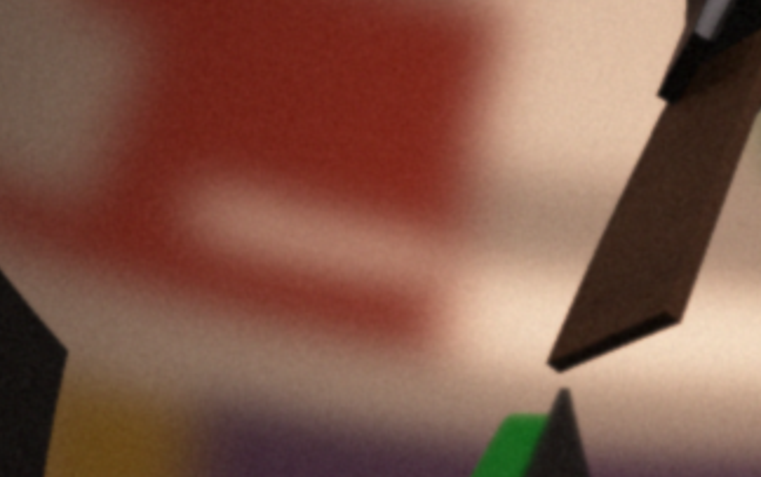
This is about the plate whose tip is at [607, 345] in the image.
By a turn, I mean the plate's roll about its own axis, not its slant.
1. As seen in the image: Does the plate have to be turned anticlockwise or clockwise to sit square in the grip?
Anticlockwise
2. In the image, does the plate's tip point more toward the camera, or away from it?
Toward
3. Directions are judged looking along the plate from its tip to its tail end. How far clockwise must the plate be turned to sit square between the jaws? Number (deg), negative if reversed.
-22
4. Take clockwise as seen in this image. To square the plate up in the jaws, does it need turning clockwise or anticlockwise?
Anticlockwise
